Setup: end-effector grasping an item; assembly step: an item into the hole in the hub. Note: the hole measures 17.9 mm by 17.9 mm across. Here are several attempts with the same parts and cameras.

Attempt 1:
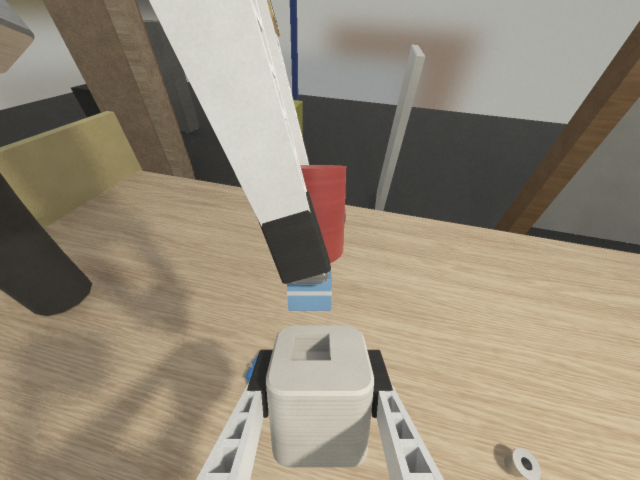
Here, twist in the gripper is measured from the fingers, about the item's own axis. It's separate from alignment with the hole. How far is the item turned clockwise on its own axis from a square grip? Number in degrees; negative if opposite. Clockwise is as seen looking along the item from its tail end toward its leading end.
0
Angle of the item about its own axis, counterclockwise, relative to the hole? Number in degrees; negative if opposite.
0
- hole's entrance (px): (311, 345)
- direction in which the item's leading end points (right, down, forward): [0.00, 0.95, 0.32]

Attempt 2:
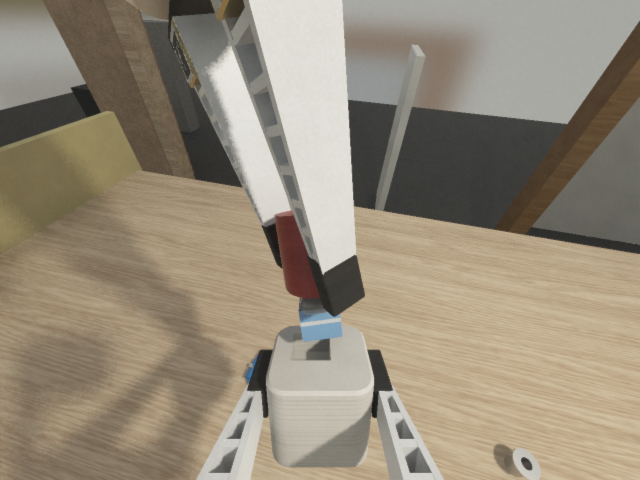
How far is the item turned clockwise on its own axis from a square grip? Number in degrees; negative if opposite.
28
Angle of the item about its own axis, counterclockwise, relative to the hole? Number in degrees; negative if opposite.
3
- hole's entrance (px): (311, 345)
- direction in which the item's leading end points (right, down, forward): [0.12, 0.98, 0.19]

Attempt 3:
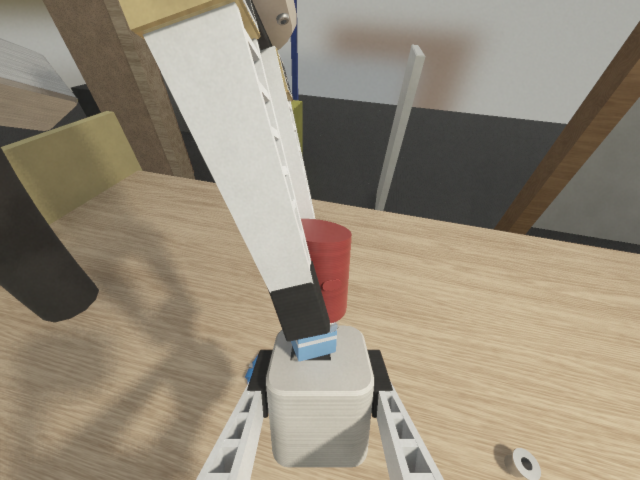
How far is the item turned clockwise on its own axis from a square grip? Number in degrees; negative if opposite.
-23
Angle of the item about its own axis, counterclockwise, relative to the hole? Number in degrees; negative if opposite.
21
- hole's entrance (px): (311, 345)
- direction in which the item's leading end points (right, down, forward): [-0.03, 0.96, 0.28]

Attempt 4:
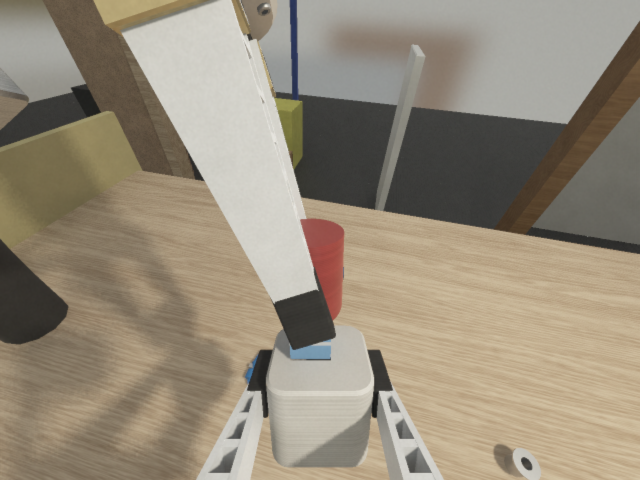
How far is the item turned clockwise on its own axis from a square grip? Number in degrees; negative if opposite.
4
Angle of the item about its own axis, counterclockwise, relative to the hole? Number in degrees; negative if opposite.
0
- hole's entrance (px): (311, 345)
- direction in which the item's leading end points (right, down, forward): [0.00, 0.95, 0.32]
